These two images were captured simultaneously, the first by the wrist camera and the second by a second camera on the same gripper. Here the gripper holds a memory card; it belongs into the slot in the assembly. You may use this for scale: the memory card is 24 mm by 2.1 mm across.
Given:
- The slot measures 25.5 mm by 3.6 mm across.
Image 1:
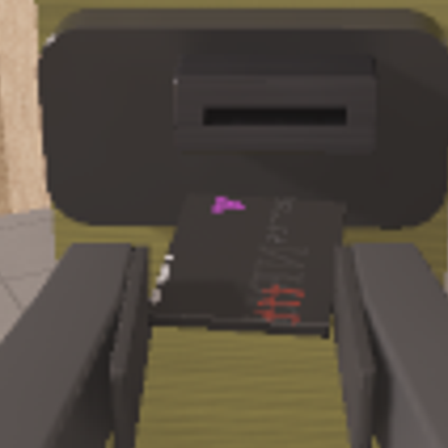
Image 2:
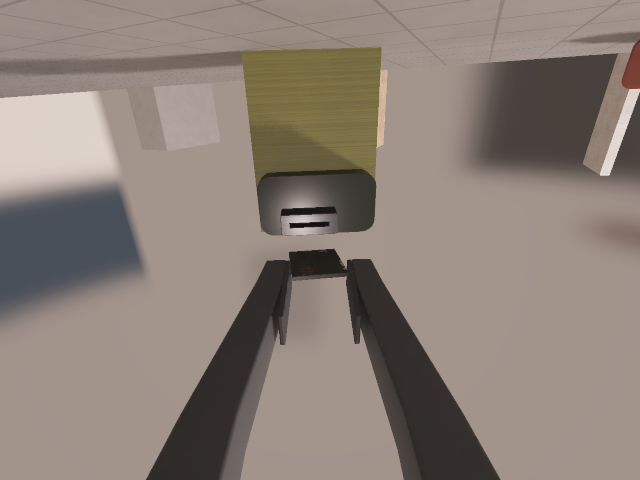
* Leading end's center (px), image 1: [267, 203]
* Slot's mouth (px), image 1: [275, 116]
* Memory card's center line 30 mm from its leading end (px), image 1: [239, 317]
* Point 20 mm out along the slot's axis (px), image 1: [271, 158]
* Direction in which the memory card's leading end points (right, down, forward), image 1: [0.14, -0.52, 0.84]
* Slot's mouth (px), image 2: [309, 224]
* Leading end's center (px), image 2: [311, 252]
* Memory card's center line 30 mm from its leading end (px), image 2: [320, 274]
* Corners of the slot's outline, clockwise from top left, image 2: [289, 223], [329, 221], [329, 226], [289, 228]
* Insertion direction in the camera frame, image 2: [-0.05, -0.41, 0.91]
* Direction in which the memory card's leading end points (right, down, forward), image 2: [-0.13, -0.31, 0.94]
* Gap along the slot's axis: 39 mm
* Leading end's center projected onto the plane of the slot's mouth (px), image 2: [309, 225]
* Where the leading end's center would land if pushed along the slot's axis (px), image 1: [275, 114]
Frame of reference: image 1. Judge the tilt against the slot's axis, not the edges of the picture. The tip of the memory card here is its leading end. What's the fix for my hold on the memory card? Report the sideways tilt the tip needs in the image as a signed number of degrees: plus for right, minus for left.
-4°
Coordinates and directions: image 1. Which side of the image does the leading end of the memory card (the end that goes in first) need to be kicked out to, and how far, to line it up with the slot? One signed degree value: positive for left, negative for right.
4°
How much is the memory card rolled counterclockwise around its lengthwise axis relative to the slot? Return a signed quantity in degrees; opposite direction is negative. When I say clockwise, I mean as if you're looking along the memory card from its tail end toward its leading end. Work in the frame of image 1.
-1
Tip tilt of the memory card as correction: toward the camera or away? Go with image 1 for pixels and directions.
As correction, the tip should be tilted 7° away from the camera.
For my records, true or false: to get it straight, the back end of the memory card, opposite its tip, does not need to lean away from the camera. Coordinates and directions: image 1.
True
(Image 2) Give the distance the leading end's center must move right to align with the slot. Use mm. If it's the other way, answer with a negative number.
0
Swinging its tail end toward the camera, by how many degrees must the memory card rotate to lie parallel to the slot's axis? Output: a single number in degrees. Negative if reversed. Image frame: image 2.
-6
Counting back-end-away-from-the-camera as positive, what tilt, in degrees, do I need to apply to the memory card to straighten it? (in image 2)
6 degrees
